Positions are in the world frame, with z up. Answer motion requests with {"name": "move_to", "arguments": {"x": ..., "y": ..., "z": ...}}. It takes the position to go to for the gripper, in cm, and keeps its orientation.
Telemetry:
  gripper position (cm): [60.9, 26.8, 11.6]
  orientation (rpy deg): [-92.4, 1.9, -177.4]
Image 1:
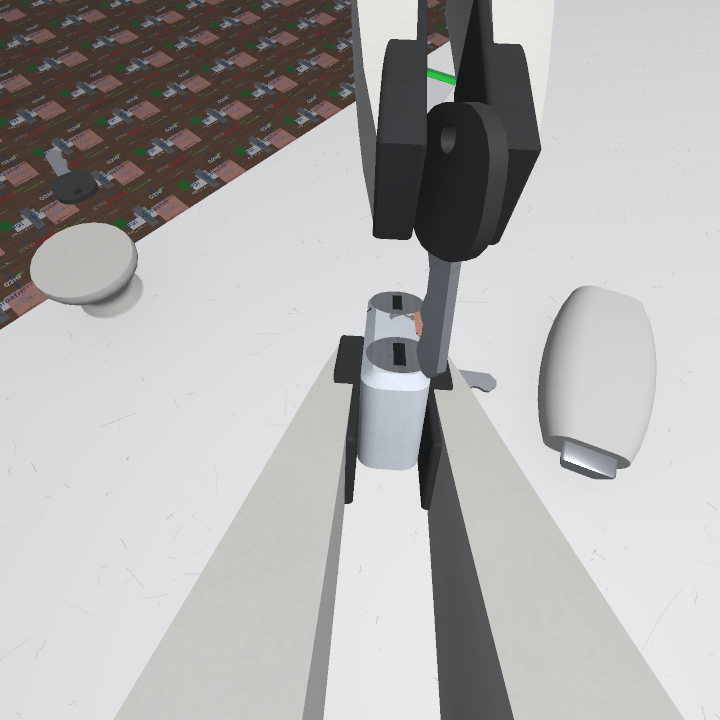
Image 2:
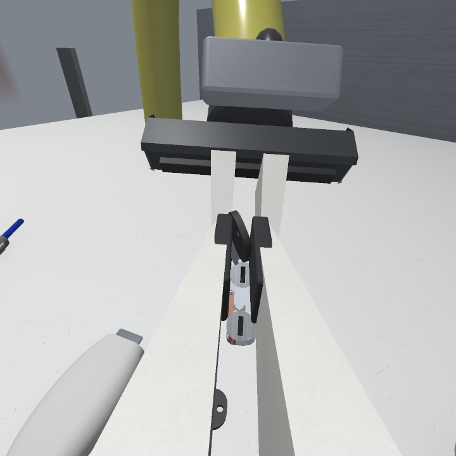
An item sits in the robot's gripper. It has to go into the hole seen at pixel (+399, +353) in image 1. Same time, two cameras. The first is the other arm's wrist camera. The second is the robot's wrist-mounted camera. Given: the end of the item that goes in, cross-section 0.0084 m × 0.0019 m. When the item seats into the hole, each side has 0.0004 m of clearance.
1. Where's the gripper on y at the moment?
26.8
